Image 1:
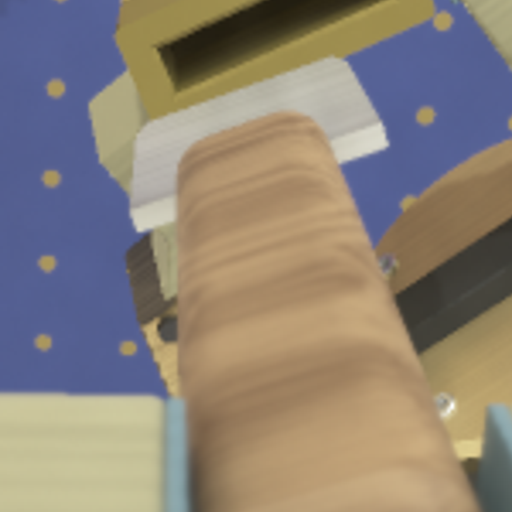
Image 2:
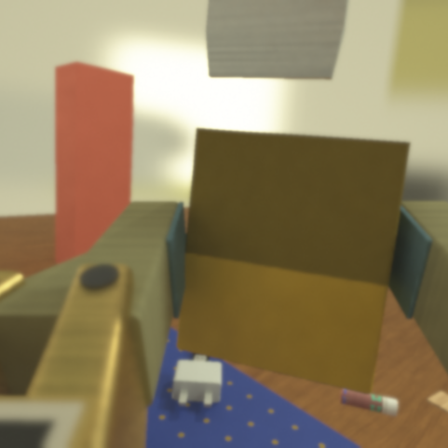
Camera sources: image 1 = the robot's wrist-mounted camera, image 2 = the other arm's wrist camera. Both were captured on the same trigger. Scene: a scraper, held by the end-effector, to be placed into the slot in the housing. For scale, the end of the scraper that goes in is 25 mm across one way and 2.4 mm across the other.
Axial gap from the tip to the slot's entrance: 9.8 mm
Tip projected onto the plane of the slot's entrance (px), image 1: (236, 77)
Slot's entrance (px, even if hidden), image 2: (299, 139)

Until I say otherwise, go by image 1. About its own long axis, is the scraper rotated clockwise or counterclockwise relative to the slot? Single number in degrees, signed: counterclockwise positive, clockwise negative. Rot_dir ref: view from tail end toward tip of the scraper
-4
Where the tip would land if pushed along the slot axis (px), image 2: (260, 133)

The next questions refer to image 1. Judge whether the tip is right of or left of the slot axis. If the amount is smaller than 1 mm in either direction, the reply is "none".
Left

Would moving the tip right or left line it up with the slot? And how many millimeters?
Right, 4.3 mm
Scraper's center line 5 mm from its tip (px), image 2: (270, 49)
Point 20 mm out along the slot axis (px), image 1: (285, 54)
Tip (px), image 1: (240, 94)
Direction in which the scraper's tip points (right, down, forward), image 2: [-0.10, 0.99, 0.12]
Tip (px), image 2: (267, 78)

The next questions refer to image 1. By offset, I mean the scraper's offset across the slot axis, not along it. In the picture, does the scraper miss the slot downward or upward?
It misses downward in the picture.

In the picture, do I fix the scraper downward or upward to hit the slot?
Fix it upward in the picture.
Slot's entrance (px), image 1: (273, 23)
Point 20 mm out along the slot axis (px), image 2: (313, 27)
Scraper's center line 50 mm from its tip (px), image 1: (265, 218)

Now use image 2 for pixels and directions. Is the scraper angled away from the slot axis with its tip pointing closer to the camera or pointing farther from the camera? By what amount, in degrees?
0°
